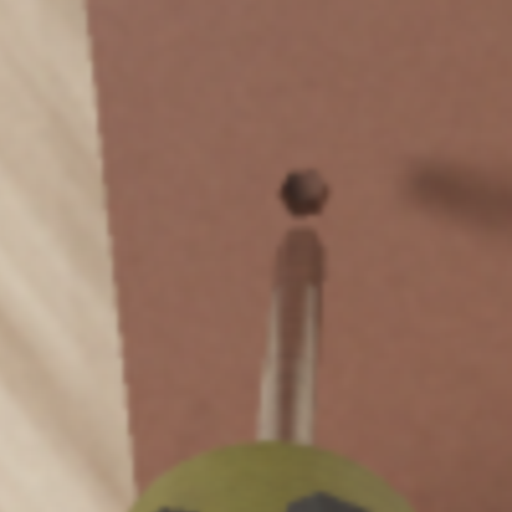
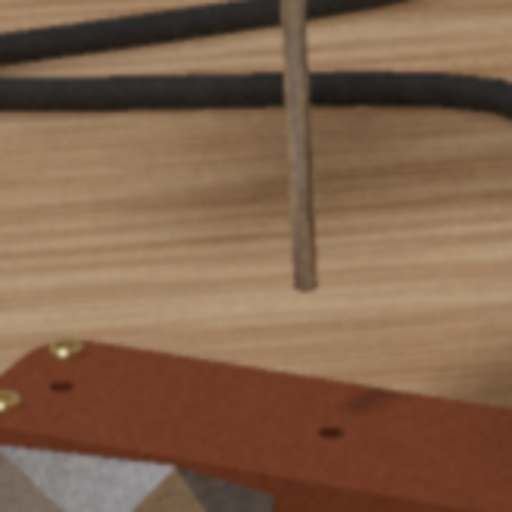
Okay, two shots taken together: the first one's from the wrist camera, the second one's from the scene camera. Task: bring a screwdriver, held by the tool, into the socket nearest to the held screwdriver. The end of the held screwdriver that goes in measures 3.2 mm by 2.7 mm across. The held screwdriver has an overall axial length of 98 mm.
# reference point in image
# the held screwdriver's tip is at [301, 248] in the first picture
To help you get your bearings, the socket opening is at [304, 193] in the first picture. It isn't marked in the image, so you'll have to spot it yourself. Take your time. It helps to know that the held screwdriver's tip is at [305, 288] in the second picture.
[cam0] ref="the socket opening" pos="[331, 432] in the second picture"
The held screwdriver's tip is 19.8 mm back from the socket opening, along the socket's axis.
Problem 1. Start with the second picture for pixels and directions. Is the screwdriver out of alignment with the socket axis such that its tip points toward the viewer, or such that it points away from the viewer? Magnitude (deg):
Away, 2°
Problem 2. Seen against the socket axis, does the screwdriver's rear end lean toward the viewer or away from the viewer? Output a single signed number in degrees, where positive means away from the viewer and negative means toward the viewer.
-2
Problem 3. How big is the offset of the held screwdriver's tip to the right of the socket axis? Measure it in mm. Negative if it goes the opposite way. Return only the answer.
-2.9
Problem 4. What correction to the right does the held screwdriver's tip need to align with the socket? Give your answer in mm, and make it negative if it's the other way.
+2.9
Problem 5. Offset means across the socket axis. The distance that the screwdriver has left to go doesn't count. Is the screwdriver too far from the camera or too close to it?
Too far from the camera, by 0.8 mm.
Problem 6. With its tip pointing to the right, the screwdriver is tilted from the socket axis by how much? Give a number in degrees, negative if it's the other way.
+1
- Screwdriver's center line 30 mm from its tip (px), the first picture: [285, 435]
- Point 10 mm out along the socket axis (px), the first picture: [307, 241]
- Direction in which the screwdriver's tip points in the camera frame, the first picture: [0.04, -0.56, 0.83]
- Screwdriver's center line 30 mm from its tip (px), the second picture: [296, 73]
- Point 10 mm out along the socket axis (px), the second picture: [329, 361]
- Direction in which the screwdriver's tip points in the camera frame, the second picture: [0.04, 0.97, 0.23]
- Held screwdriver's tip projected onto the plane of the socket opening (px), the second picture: [308, 430]
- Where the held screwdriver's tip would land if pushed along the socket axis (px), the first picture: [295, 151]
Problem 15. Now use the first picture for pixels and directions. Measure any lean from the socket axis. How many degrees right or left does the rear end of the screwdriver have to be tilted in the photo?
3° right.
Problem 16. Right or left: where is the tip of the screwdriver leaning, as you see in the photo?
right
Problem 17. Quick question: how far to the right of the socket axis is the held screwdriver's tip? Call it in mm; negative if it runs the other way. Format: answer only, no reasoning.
-0.5
